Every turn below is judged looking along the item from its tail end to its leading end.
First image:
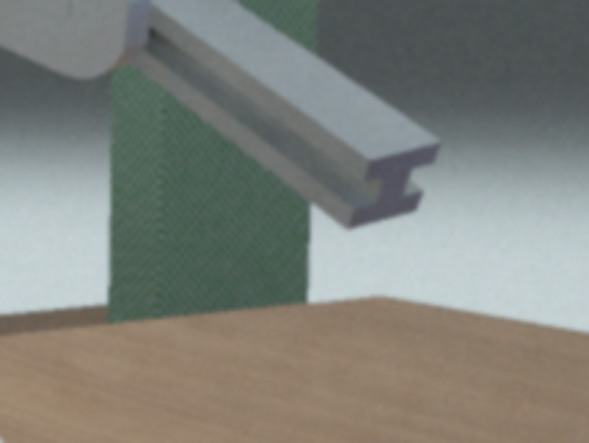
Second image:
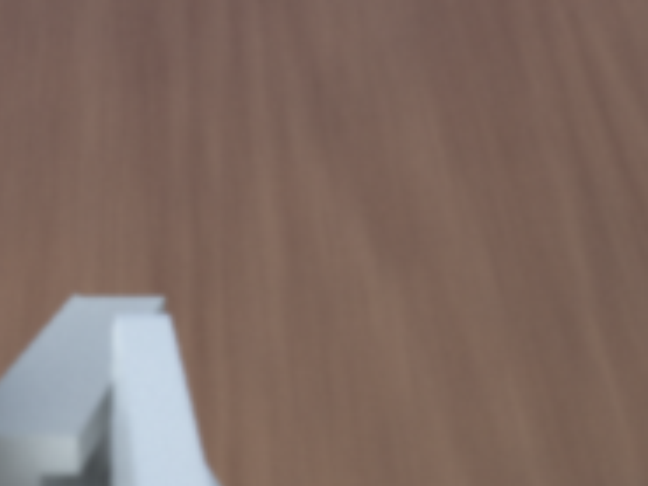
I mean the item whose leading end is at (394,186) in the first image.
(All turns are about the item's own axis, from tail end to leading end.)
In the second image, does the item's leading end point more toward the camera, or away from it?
Away
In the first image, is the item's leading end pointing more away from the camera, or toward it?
Toward
